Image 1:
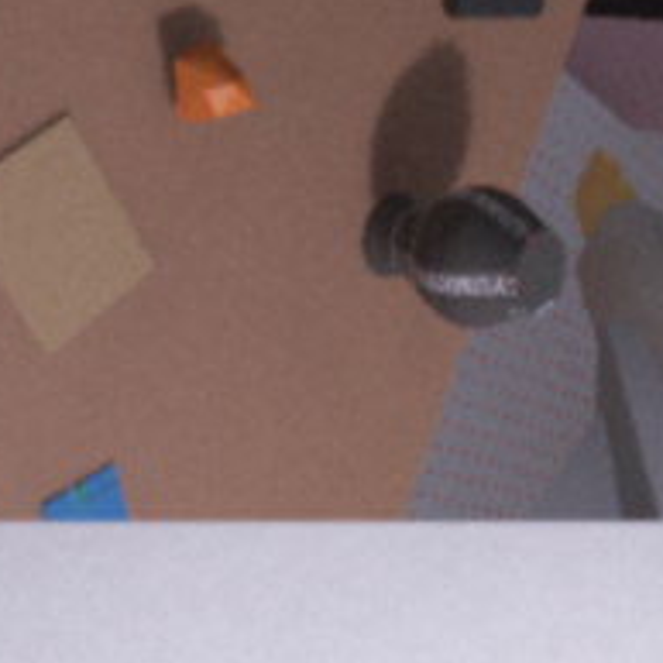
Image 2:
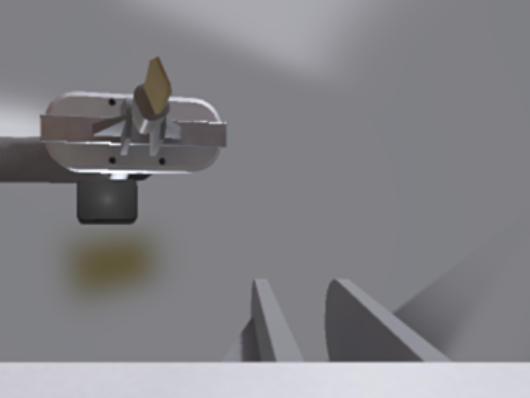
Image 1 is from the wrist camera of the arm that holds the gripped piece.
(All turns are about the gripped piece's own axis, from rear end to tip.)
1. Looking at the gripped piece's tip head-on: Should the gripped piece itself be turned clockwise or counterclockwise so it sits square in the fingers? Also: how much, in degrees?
clockwise, 25 deg

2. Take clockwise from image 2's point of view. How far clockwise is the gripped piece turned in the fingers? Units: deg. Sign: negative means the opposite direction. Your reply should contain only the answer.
-25

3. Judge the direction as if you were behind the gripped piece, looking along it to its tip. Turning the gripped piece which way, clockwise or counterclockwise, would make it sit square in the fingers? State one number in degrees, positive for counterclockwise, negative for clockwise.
25

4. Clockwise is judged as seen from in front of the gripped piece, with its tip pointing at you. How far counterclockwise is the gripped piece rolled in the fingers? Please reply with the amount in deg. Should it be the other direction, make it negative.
25
